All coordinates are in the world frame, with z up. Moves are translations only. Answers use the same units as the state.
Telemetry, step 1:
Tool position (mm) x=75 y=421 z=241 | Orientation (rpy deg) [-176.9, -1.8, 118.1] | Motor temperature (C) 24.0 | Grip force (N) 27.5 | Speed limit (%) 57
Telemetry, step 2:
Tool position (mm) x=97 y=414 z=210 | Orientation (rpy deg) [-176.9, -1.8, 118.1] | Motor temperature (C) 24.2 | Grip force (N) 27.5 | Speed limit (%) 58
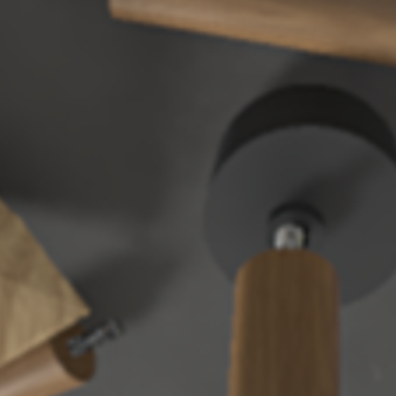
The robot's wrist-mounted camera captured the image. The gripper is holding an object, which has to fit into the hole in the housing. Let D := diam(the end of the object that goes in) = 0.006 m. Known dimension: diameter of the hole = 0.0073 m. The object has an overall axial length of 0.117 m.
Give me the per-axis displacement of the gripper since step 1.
x=22 y=-7 z=-31

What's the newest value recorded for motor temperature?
24.2 C

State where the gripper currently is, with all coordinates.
x=97 y=414 z=210

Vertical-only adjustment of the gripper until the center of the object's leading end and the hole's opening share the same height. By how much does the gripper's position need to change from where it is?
x=0 y=0 z=-1

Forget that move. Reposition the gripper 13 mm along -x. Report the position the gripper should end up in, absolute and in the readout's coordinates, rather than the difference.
x=84 y=414 z=210
